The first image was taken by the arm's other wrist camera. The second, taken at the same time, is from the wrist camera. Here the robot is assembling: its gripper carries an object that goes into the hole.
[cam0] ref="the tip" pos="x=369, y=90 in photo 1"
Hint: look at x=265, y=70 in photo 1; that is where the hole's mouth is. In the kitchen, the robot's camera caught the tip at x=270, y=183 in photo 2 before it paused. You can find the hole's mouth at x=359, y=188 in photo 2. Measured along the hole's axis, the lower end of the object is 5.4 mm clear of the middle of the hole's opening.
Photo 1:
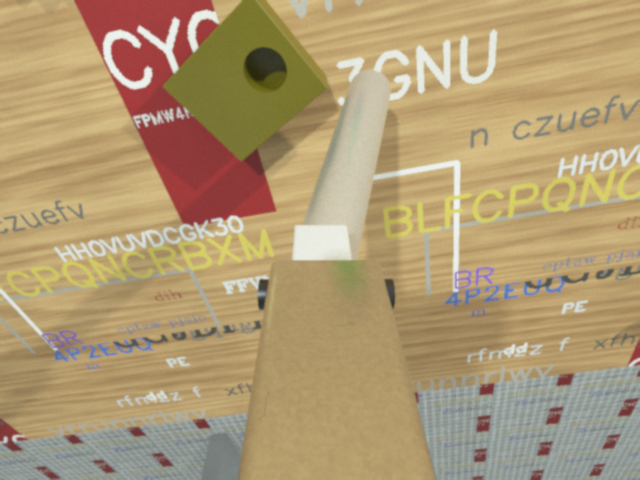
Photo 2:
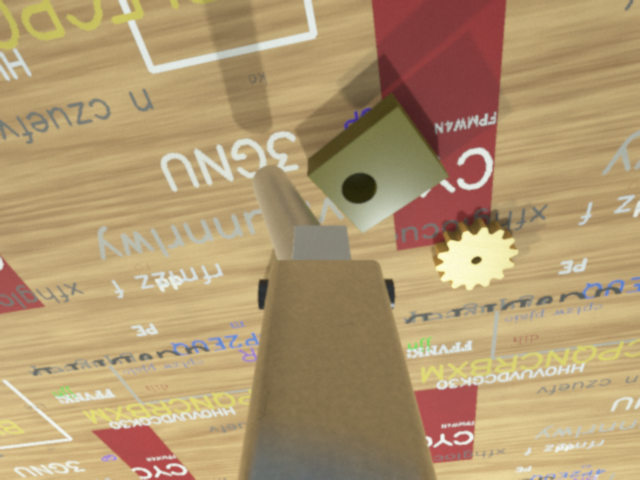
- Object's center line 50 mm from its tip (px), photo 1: x=349, y=167
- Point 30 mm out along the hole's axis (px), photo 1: x=257, y=93
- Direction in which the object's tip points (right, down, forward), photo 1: [0.22, -0.74, 0.63]
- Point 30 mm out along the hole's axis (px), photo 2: x=365, y=223
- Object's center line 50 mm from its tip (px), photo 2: x=289, y=221
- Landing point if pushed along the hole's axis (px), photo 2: x=271, y=177
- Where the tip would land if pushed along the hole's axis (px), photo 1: x=368, y=86
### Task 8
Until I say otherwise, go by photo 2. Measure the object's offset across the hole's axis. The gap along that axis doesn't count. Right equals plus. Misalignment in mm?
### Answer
-42 mm
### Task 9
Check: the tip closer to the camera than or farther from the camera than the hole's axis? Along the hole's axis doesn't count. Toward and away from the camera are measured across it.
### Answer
Closer
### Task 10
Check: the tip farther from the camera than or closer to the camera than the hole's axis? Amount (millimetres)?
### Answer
Closer, 7 mm
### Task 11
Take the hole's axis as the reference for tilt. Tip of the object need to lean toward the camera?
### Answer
Yes
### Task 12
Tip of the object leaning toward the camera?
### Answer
No
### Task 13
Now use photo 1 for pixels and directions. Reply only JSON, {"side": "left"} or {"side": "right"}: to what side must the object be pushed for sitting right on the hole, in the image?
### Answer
{"side": "left"}
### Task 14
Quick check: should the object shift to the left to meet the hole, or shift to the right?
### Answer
It should shift to the left.
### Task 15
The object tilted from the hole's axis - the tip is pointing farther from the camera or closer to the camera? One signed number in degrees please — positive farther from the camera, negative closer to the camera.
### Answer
-12.1
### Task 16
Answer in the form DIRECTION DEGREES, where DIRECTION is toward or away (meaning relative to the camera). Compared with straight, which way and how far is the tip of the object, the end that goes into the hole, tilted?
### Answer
toward 12.1
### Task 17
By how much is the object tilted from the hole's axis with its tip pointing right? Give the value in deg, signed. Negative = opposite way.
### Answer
13.8
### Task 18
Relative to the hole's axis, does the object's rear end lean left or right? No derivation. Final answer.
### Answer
Left
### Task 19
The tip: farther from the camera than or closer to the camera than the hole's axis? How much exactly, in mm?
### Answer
Farther, 8 mm
